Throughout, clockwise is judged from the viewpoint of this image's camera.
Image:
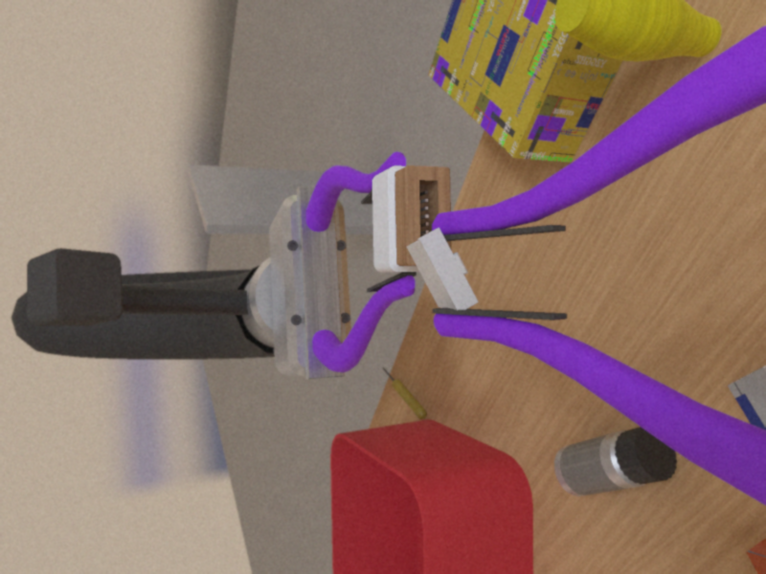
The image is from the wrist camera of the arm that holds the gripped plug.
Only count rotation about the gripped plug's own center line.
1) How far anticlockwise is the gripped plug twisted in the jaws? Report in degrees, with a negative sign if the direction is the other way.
27.2
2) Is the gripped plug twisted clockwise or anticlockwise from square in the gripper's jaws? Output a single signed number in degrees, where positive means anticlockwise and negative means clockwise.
27.2
